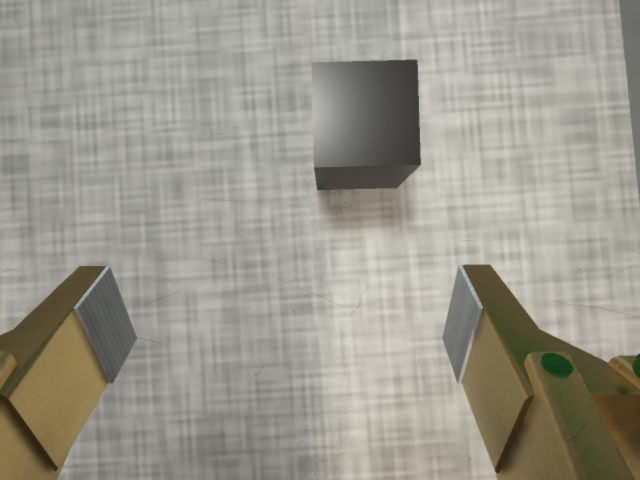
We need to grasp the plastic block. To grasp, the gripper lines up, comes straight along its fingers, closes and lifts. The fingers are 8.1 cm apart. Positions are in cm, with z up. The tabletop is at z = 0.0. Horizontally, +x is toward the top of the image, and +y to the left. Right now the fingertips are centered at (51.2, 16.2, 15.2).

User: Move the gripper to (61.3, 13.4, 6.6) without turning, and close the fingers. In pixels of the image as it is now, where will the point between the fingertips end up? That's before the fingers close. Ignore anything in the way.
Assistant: (364, 71)

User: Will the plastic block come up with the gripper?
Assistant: Yes

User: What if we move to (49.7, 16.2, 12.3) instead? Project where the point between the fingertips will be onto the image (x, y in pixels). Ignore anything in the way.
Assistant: (295, 342)

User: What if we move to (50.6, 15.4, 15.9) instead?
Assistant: (320, 334)

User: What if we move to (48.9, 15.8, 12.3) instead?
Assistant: (310, 365)
